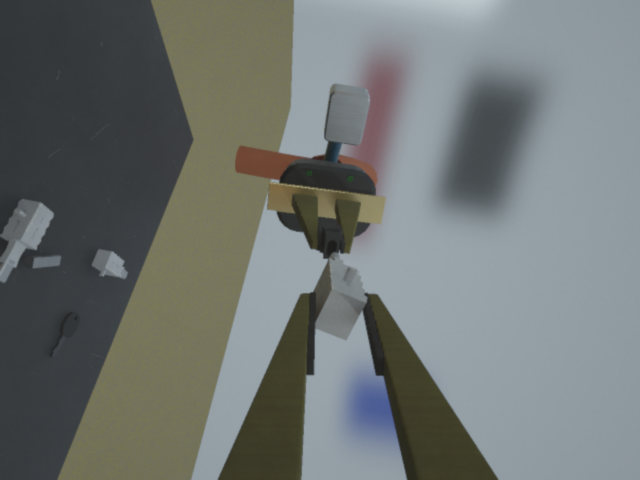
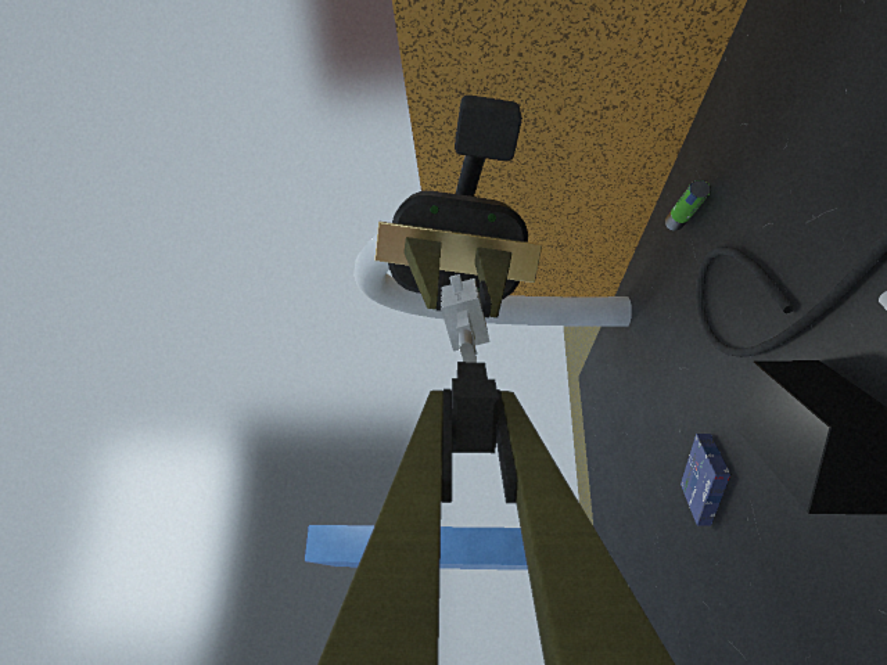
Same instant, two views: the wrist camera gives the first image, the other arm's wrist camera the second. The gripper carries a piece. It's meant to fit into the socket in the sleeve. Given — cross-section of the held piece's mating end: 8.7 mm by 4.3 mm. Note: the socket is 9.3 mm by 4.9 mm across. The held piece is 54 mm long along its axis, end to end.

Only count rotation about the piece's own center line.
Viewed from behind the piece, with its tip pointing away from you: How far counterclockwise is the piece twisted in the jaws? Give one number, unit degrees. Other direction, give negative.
-24
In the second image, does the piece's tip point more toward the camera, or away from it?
toward
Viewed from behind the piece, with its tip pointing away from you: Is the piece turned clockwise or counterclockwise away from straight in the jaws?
clockwise
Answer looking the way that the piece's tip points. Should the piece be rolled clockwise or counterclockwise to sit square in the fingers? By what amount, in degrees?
counterclockwise, 24°
